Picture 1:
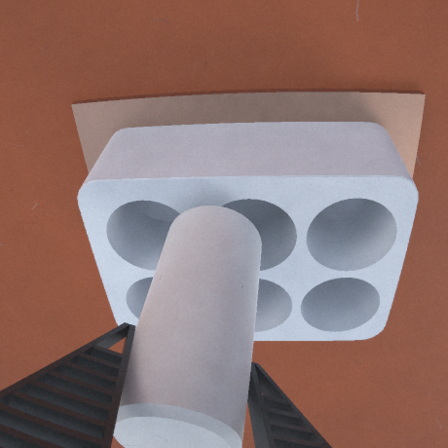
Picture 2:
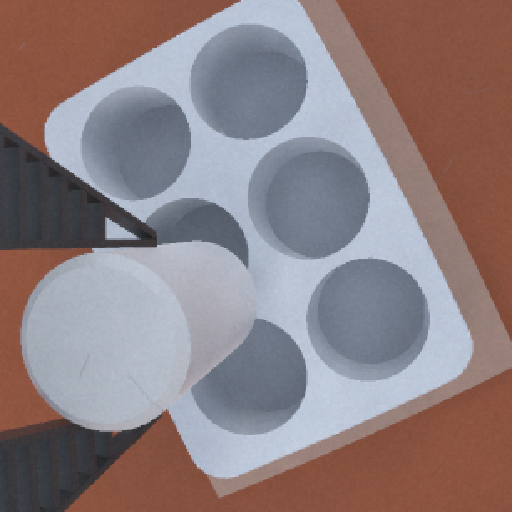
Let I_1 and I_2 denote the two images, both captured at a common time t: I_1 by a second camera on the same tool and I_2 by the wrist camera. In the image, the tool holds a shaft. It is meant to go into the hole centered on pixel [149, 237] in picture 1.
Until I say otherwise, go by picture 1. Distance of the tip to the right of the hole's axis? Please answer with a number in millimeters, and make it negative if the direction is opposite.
22
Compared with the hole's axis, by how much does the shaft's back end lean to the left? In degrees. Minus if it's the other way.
2.2
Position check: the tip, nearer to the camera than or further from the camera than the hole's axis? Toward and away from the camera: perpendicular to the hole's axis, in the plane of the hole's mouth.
nearer
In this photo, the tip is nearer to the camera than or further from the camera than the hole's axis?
nearer
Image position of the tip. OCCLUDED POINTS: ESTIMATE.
[215, 240]
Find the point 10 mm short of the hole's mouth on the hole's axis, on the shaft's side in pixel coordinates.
[143, 256]
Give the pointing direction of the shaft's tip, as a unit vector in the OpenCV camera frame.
[0.17, -0.60, 0.78]
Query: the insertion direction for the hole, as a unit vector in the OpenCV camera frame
[0.13, -0.60, 0.79]
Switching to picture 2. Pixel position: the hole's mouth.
[247, 376]
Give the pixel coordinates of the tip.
[199, 300]
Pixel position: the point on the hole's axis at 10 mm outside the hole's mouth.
[239, 383]
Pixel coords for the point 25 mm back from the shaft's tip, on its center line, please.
[173, 312]
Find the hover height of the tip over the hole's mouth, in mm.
4 mm
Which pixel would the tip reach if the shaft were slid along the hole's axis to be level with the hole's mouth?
[202, 299]
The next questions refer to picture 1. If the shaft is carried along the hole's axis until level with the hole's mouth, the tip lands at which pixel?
[216, 233]
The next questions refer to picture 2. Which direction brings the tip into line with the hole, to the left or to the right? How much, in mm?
right, 12 mm
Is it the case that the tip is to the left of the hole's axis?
yes
